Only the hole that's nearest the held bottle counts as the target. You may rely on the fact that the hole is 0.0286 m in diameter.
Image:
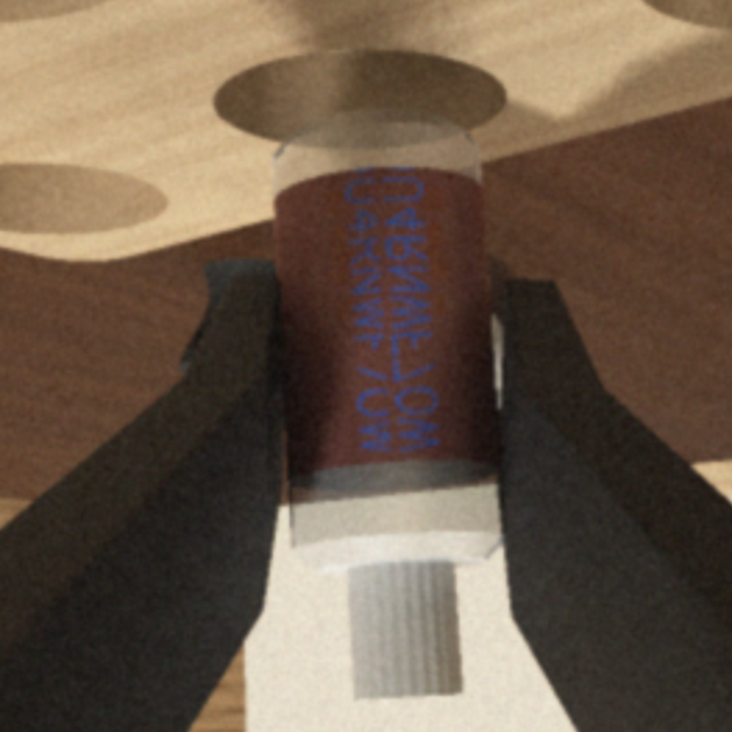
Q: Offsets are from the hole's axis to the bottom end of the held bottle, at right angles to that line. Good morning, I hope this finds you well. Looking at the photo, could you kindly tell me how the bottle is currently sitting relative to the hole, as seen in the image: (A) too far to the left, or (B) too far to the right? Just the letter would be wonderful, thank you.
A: B

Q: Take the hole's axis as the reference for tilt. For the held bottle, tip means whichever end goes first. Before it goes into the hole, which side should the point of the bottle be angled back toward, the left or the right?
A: It should be angled back toward the right.

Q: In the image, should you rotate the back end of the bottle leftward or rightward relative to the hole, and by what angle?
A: Leftward, 2°

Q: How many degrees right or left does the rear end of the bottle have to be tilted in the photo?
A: 2° left.
